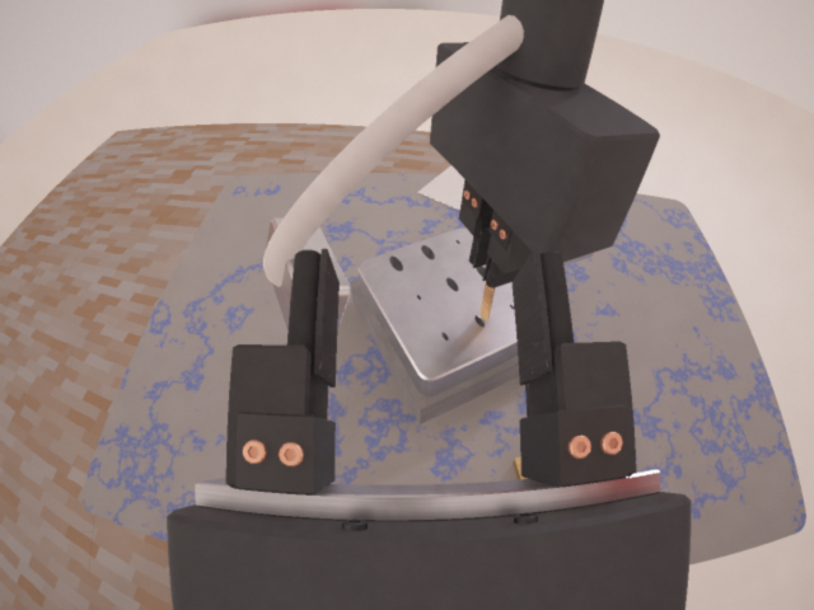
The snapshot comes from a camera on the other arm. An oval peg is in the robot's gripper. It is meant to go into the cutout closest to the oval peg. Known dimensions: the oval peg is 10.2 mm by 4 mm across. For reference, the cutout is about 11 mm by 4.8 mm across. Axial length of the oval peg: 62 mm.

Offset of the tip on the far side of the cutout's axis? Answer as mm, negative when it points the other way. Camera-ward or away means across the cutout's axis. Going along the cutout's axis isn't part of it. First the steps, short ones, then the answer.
Tip at (484, 316), cutout at (479, 321)
Gap along the axis ≈ 2.9 mm
Pushed straight in, it lands at (483, 318)
Its miss has a component of 3.2 px to the far side
Scale that way ≈ 1.1 px/mm
Offset = 3.2 / 1.1 = 2.9 mm
Answer: 2.9

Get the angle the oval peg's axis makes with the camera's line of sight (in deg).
38

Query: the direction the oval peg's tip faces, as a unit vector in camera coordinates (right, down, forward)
[0.03, 0.62, 0.78]

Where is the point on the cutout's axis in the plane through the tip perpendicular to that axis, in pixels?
(480, 318)

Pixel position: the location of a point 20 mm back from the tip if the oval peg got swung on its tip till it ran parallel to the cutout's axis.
(488, 298)
